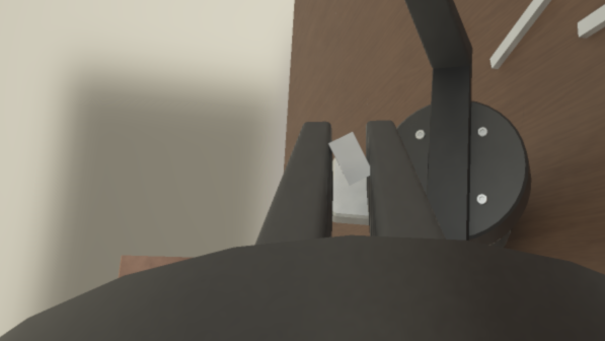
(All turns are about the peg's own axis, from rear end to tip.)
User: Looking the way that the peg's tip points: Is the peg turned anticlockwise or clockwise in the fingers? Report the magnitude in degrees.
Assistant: 25° anticlockwise

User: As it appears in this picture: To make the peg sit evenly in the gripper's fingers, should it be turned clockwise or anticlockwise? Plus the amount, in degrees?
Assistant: 25° clockwise
